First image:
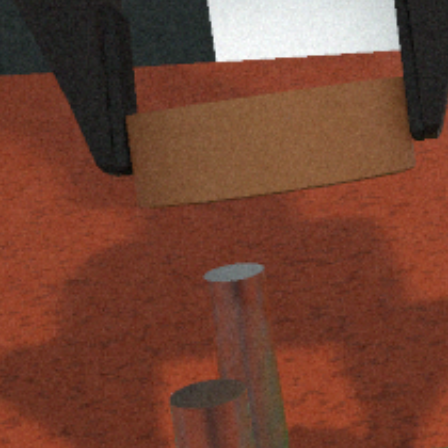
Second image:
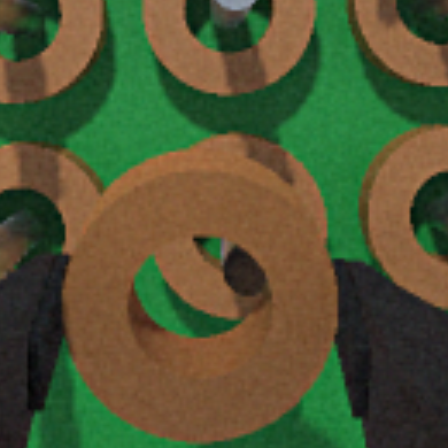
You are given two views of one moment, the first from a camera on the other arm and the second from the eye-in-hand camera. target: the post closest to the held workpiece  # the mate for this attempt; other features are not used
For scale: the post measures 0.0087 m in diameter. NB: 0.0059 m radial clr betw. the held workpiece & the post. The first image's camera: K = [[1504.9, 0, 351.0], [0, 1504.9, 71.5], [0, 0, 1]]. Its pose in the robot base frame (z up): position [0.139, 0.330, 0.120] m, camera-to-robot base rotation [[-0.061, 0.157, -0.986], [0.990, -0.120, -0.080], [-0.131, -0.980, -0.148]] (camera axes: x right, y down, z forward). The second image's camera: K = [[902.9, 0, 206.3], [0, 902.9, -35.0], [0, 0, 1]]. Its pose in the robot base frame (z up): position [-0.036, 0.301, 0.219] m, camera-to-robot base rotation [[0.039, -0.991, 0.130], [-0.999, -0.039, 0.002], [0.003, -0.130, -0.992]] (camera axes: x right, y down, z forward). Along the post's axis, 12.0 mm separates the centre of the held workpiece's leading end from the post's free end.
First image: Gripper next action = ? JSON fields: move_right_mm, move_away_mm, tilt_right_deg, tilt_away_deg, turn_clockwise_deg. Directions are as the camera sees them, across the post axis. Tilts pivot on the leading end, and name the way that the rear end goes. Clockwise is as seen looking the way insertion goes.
{"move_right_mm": -7.9, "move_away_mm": 2.9, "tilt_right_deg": 0, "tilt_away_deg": -10, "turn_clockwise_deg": 0}
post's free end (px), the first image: (233, 272)
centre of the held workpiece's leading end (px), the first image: (278, 186)
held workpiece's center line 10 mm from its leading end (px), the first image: (267, 115)
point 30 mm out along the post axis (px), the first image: (203, 65)
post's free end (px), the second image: (248, 269)
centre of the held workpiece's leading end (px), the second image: (199, 272)
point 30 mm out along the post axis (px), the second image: (259, 315)
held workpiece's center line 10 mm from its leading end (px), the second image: (200, 299)
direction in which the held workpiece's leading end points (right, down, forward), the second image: [-0.02, -0.04, 1.00]
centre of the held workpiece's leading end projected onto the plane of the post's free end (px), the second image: (199, 258)
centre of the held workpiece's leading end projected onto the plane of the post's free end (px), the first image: (289, 269)

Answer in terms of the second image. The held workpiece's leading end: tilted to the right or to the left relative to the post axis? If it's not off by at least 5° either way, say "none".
none

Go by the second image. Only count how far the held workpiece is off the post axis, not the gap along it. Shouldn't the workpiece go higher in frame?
No

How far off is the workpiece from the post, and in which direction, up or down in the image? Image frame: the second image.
1.9 mm up
